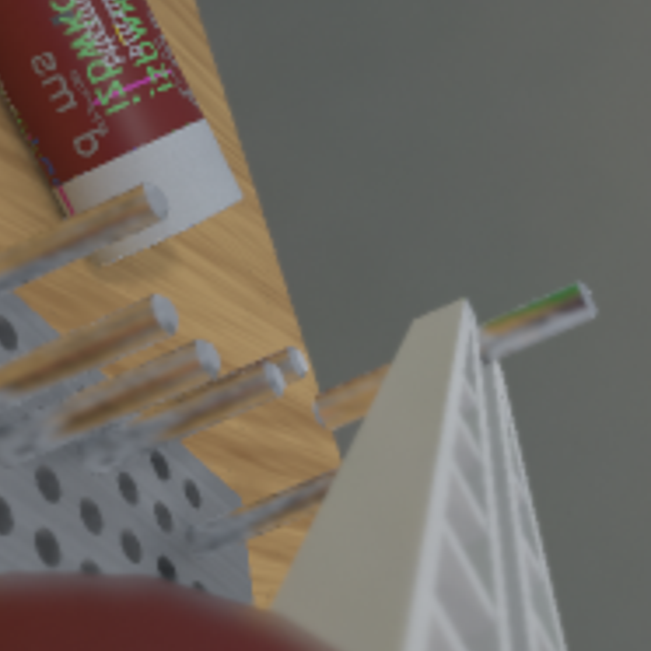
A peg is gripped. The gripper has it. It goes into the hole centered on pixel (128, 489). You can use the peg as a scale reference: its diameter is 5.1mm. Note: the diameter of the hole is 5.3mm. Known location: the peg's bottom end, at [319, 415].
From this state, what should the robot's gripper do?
Shift the peg 1 mm up in the image and 11 mm away from the camera. Then push it straight in.
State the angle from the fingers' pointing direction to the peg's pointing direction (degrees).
90.0°
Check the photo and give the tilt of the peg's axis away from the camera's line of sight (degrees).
73.3°
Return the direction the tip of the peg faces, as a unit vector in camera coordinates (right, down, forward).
[-0.90, 0.40, 0.15]
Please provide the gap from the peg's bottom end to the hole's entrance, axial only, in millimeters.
33 mm
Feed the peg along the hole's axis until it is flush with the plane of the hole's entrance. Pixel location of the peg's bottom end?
[96, 509]
